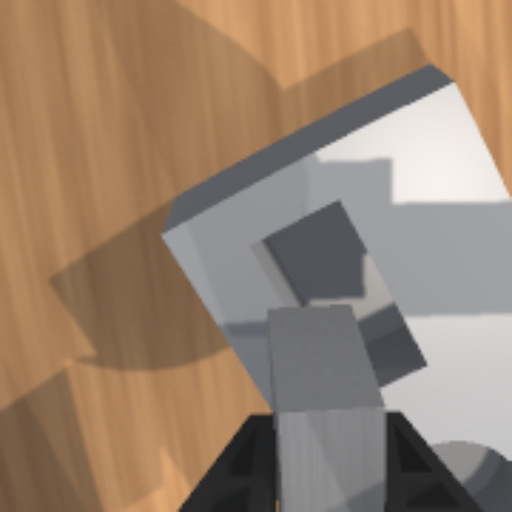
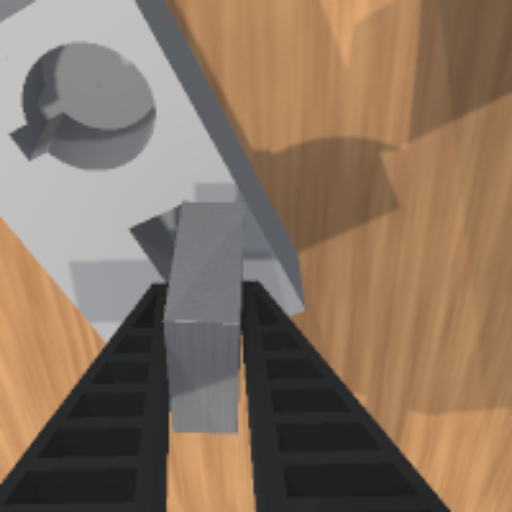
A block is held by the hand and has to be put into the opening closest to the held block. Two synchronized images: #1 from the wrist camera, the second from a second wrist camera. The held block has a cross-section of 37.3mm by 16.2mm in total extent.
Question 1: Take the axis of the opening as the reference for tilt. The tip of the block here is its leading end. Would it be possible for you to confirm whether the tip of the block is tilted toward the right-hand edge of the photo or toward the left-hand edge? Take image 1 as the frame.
It is tilted toward the left-hand edge.
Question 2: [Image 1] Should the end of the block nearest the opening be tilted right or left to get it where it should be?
right
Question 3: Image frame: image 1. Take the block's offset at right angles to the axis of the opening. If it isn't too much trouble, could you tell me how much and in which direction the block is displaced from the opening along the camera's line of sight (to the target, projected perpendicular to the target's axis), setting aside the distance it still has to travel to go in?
12 mm away from the camera
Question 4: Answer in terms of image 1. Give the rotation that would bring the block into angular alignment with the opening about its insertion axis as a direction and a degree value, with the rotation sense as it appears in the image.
anticlockwise 26 deg
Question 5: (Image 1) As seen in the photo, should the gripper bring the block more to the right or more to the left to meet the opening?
It should bring it more to the right.
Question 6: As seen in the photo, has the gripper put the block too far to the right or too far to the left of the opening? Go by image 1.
It has put it too far to the left.
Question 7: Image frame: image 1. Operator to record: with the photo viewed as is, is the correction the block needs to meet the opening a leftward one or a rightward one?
Rightward
